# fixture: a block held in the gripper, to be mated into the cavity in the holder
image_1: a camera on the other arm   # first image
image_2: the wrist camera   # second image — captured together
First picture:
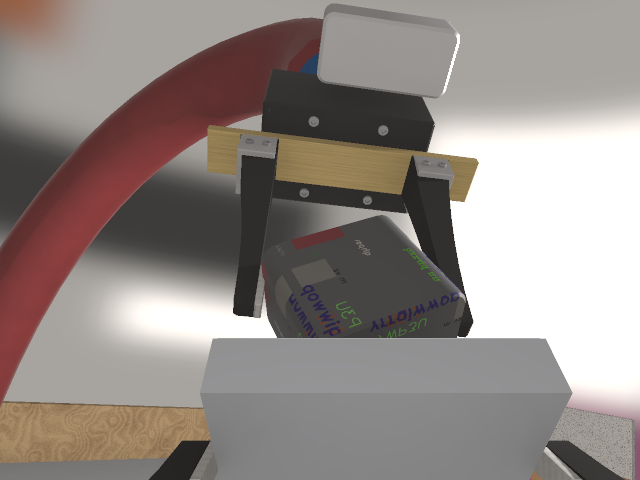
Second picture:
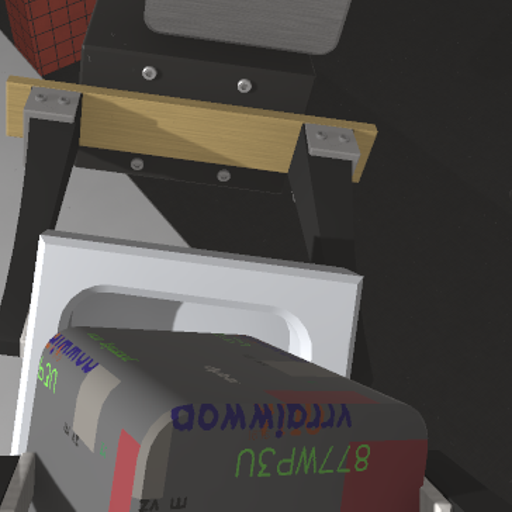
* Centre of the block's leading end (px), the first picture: (391, 360)
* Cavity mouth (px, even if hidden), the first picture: (375, 416)
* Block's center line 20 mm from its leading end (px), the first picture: (359, 314)
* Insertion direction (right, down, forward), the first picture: [0.00, 0.59, -0.81]
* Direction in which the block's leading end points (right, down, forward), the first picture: [0.41, 0.56, -0.72]
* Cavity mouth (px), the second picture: (178, 397)
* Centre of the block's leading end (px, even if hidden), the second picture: (150, 428)
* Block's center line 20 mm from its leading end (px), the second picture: (201, 471)
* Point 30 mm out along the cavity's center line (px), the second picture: (188, 452)
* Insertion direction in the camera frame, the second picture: [-0.02, 0.00, 1.00]
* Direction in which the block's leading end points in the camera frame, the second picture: [-0.43, -0.03, 0.90]
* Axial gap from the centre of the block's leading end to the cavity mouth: 19.2 mm
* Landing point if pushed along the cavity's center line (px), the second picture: (148, 395)
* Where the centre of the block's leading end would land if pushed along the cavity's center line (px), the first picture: (399, 417)
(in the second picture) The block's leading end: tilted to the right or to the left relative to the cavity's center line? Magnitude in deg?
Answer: Left, 24 degrees
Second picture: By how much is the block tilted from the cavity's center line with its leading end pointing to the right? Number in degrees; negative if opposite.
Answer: -24
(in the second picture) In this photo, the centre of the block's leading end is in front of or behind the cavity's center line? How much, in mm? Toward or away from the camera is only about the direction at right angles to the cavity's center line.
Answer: In front, 1.3 mm
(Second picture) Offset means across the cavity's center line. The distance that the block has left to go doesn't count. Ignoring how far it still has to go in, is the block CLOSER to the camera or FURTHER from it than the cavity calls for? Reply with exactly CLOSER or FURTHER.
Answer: CLOSER
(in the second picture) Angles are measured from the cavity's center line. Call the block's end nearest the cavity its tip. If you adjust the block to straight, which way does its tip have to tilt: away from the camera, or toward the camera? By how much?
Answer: Away from the camera, 5 degrees
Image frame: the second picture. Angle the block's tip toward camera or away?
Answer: away
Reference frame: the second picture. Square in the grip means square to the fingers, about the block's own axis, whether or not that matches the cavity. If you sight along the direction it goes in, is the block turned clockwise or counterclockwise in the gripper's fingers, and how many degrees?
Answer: Clockwise, 9 degrees
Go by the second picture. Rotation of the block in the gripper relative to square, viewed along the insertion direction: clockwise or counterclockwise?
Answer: Clockwise
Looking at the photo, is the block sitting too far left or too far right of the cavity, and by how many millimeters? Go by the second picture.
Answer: Too far left, 6.4 mm
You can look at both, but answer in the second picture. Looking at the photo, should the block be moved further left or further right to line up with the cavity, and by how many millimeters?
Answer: Further right, 6.4 mm
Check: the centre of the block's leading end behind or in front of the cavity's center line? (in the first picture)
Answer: Behind
